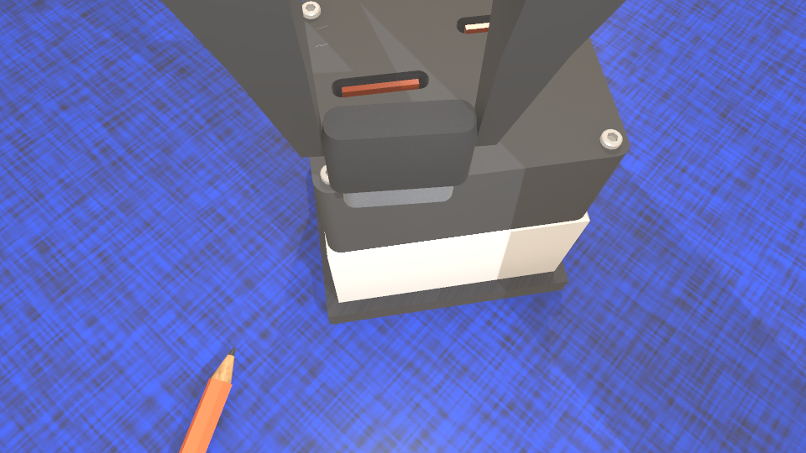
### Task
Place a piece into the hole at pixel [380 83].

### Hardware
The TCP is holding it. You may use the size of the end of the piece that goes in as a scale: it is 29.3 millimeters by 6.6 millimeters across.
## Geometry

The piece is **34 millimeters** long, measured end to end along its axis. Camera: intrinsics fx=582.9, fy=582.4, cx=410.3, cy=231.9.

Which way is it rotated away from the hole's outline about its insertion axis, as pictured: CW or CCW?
CW
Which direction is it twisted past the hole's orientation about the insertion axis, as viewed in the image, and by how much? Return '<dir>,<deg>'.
clockwise,4
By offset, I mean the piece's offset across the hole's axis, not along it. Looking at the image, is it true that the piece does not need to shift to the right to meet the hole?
Yes
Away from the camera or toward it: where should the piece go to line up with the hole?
Away from it
